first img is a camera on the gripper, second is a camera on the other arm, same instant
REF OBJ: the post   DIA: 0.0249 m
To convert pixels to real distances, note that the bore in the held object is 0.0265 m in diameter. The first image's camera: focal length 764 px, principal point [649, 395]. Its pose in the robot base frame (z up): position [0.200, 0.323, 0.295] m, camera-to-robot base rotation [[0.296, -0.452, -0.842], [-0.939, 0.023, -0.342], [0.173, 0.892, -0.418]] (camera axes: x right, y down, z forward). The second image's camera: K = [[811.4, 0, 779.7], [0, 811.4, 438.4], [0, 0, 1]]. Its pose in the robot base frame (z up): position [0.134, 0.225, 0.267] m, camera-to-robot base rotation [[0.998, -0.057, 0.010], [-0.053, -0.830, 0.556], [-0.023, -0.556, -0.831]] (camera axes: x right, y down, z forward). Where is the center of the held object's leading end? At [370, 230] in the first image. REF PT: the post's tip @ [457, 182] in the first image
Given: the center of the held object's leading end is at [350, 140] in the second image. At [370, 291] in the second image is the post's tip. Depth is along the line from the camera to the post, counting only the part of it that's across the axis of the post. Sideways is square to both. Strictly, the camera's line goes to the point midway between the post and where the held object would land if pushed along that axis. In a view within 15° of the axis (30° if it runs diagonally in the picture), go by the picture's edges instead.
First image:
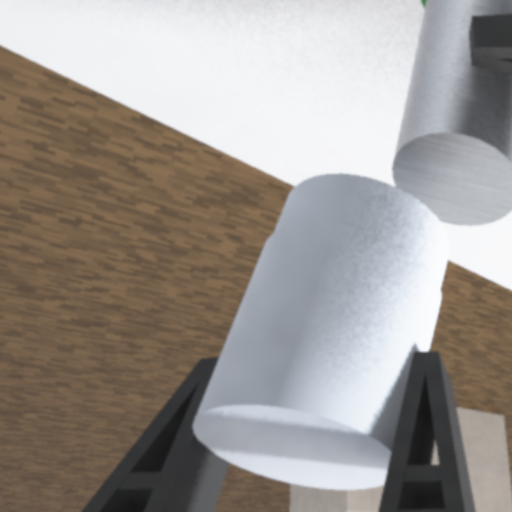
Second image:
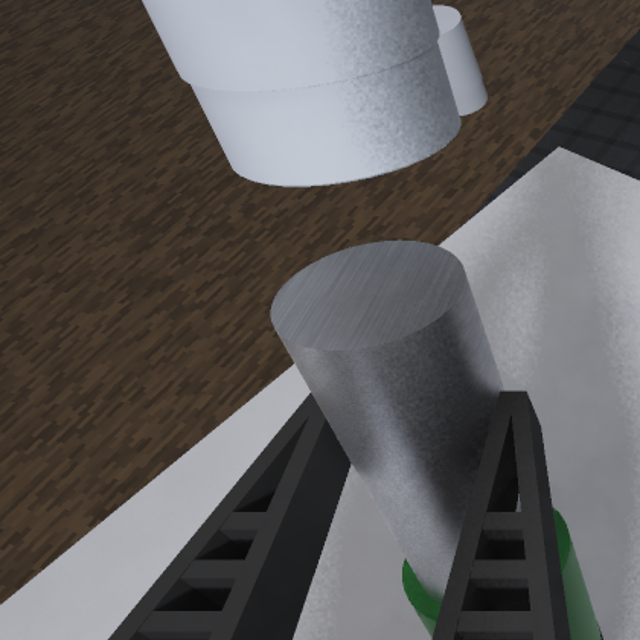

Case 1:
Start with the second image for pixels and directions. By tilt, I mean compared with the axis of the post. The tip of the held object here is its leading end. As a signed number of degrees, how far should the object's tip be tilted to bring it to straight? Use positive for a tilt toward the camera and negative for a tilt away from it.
-4°

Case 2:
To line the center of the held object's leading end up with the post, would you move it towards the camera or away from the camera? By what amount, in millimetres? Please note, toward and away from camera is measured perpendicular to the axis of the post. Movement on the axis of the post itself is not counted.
13 mm towards

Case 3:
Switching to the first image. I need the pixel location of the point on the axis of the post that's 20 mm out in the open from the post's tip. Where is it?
[446, 262]

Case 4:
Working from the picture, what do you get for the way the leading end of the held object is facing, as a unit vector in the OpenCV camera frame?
[0.06, -0.87, 0.49]

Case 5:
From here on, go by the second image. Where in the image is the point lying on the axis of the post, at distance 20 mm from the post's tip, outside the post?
[308, 150]

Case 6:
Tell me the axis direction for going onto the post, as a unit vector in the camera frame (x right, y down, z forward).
[0.00, 0.69, 0.72]

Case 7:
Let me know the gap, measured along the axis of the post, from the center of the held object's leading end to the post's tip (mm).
14

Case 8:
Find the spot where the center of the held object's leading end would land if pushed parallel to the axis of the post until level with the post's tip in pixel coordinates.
[387, 234]

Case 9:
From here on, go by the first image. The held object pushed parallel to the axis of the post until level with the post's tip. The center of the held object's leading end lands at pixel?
[382, 173]

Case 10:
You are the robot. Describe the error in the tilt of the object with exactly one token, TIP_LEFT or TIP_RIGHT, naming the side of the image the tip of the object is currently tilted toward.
TIP_RIGHT

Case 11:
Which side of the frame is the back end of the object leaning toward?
Left

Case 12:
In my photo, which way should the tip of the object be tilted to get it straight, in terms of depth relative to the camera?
Away from the camera

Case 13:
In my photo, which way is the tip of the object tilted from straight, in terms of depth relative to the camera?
Toward the camera
